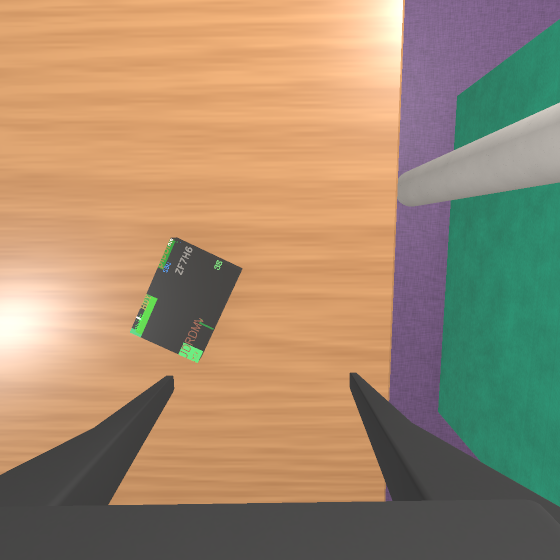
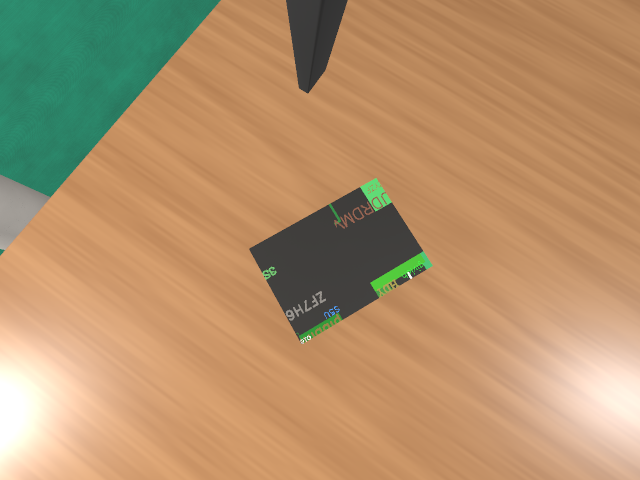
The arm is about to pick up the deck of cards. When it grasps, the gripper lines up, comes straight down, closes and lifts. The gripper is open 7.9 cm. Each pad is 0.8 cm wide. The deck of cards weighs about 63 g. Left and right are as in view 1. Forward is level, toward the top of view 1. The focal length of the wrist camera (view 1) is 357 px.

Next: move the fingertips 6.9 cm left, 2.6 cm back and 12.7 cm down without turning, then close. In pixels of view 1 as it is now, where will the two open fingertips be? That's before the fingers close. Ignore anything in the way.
(136, 345) and (233, 343)

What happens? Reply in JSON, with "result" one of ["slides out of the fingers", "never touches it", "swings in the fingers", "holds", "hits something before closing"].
{"result": "slides out of the fingers"}

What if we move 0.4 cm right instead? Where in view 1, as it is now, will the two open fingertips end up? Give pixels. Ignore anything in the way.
(183, 382) and (358, 379)

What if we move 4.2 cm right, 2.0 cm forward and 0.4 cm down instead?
(267, 336) and (442, 333)

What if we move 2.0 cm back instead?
(175, 424) and (348, 421)

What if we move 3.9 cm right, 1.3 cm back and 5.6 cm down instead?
(265, 363) and (395, 360)
